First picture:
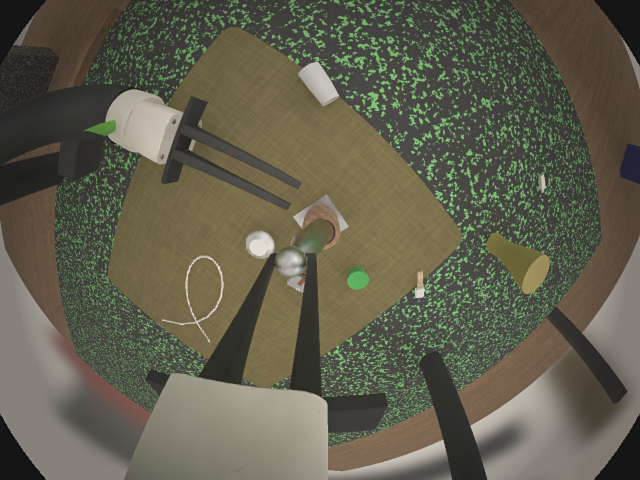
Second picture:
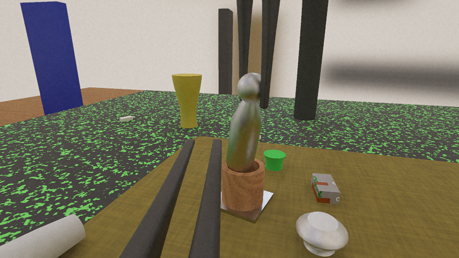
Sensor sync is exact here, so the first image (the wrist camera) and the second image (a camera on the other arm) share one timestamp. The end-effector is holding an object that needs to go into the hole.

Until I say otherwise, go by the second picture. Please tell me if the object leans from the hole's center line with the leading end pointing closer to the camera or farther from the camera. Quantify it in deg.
16 degrees farther
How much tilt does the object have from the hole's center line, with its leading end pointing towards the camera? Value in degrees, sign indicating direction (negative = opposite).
-16
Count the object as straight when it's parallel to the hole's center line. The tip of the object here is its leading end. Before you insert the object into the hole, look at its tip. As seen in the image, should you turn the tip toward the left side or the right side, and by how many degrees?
The right side, 6 degrees
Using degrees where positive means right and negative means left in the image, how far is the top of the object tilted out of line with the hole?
6°
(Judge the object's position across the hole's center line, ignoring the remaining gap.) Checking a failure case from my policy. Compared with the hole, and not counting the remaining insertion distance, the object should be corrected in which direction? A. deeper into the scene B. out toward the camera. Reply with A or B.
A
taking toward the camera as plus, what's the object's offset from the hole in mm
+2 mm
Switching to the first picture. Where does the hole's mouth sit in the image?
[320, 232]
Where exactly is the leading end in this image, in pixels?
[321, 230]
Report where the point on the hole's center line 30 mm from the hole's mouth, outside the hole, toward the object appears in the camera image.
[320, 244]
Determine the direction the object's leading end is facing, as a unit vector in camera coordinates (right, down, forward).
[0.30, -0.34, 0.89]
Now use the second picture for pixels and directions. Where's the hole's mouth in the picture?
[243, 165]
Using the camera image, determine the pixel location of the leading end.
[239, 162]
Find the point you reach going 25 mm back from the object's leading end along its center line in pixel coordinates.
[243, 140]
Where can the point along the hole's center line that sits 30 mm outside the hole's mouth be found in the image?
[244, 135]
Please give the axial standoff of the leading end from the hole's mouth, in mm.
4
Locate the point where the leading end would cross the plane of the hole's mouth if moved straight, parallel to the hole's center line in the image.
[239, 165]
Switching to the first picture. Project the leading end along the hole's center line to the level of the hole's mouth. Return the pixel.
[321, 229]
